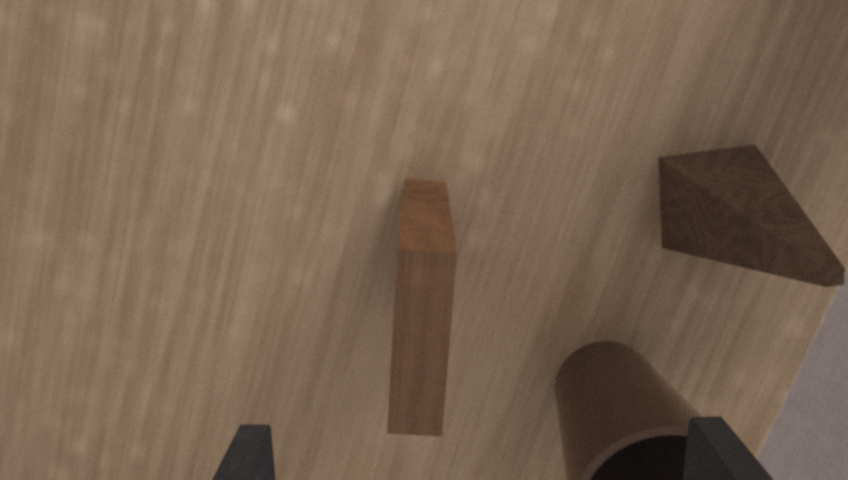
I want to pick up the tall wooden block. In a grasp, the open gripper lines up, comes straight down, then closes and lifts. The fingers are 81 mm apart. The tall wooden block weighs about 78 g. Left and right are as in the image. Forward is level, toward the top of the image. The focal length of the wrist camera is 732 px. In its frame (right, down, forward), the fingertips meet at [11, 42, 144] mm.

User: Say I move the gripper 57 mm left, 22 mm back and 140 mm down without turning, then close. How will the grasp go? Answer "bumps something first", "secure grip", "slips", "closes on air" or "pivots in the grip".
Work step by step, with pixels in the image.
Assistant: Open fingertips: [200, 300] and [409, 297]
Their height above the table: 60 mm
Way in: a finger hits the tall wooden block at [420, 327].
Answer: bumps something first

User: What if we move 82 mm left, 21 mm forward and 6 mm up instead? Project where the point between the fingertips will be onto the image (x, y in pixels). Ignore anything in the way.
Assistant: [28, 372]

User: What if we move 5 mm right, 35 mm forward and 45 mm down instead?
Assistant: [488, 221]

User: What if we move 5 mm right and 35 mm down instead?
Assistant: [490, 373]

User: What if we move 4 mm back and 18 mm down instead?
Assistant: [472, 423]

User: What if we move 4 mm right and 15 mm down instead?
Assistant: [490, 414]

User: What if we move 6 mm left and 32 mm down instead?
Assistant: [446, 378]

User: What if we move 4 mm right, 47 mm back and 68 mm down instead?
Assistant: [473, 462]

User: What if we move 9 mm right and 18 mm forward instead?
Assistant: [529, 374]
